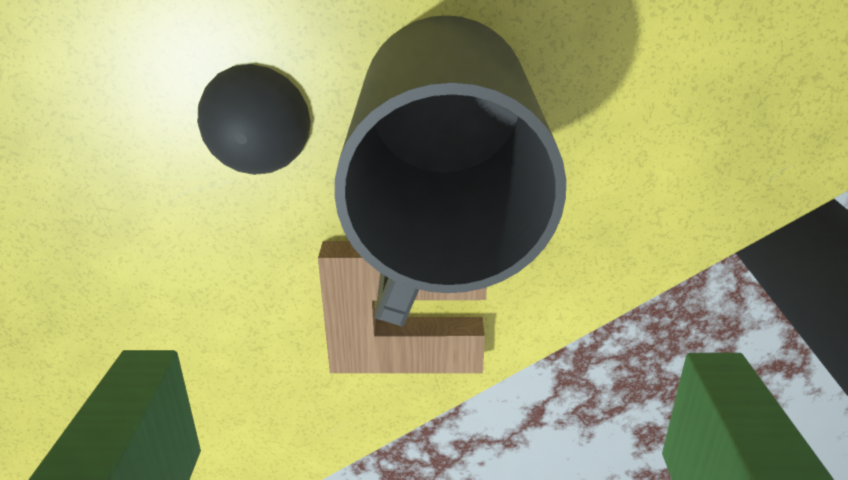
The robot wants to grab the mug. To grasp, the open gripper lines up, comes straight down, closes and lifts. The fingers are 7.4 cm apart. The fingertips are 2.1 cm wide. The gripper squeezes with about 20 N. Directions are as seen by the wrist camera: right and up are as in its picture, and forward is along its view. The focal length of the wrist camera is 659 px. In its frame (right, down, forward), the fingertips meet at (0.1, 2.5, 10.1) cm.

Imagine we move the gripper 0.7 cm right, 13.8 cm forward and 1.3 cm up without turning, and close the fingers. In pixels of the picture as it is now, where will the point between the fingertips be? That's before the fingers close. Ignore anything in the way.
(447, 274)

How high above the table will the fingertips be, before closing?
9.8 cm

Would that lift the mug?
No.

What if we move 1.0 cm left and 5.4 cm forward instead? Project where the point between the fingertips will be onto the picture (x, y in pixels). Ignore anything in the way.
(384, 347)
